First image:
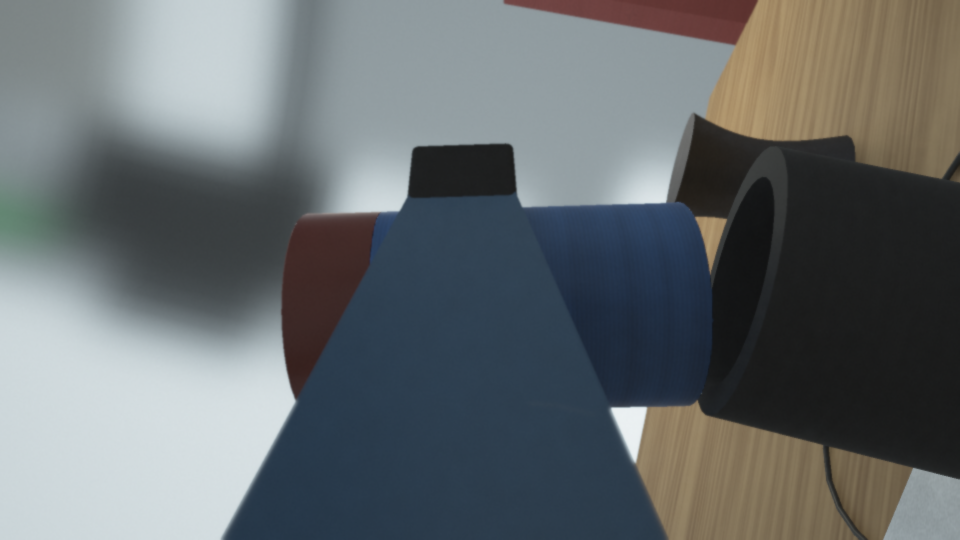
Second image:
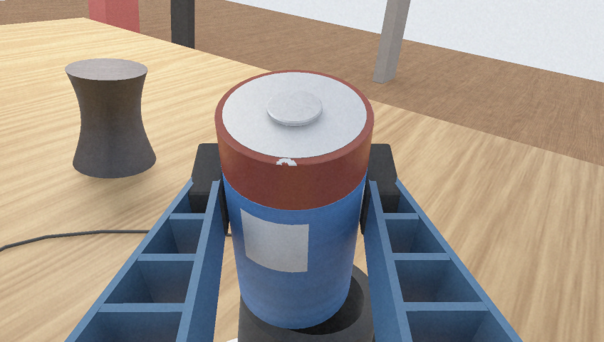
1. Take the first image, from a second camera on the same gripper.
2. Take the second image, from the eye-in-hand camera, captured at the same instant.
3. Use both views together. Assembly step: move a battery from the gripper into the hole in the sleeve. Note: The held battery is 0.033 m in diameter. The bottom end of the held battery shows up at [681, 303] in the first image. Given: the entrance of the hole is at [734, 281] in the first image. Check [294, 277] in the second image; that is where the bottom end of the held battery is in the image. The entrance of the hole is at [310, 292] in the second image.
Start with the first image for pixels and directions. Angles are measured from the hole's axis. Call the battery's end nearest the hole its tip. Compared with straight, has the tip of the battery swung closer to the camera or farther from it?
farther
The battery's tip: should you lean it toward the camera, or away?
toward
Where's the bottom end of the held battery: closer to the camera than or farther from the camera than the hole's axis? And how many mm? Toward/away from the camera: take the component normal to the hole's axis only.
2.5 mm farther
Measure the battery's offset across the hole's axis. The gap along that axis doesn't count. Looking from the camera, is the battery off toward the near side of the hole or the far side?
Far side
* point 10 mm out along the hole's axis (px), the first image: [671, 267]
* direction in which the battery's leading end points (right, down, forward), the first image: [1.00, -0.03, -0.01]
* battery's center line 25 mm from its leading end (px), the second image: [294, 223]
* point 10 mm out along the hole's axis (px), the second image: [314, 266]
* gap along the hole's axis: 6.8 mm
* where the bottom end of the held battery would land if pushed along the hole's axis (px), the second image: [292, 294]
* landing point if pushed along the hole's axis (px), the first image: [723, 313]
